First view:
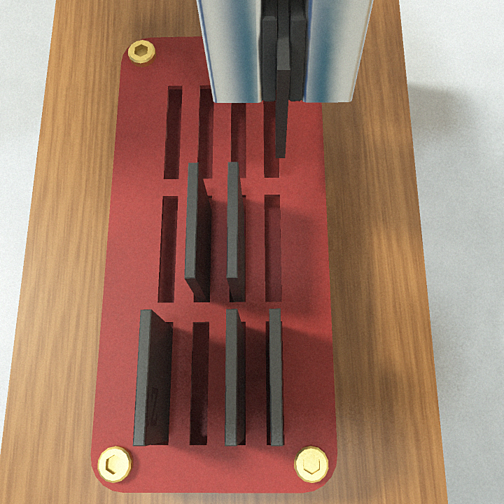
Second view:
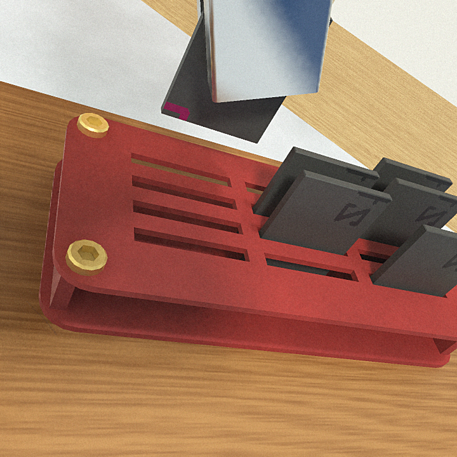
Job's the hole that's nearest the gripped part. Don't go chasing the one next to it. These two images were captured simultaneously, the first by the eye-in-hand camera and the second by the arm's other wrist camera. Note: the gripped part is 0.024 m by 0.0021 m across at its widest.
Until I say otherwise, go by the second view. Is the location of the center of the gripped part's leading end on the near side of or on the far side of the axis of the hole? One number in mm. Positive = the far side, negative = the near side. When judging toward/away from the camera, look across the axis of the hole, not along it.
2
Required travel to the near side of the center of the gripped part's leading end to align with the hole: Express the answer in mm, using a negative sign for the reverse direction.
2
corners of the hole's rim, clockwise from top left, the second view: [130, 152], [229, 177], [231, 187], [131, 162]
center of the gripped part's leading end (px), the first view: [280, 109]
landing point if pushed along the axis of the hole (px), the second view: [190, 167]
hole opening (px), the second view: [183, 170]
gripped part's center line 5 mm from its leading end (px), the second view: [219, 109]
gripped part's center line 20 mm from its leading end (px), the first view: [281, 51]
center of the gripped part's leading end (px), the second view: [210, 127]
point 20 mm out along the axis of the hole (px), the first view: [271, 81]
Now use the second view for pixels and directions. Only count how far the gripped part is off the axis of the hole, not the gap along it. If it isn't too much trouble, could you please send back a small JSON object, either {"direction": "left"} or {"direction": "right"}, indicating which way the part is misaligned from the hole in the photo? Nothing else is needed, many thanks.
{"direction": "right"}
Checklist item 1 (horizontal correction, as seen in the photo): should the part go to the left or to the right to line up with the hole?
Left
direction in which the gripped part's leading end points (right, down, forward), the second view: [-0.43, 0.66, 0.61]
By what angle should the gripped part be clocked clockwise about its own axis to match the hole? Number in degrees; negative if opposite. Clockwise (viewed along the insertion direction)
-1
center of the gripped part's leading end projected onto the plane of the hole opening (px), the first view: [278, 136]
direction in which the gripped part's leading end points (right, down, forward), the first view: [0.03, 0.28, 0.96]
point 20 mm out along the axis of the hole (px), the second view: [217, 101]
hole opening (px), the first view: [271, 129]
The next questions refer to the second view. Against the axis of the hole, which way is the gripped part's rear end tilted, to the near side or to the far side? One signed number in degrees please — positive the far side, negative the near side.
0
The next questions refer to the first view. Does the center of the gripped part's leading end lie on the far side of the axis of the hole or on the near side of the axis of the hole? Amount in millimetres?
near side, 2 mm
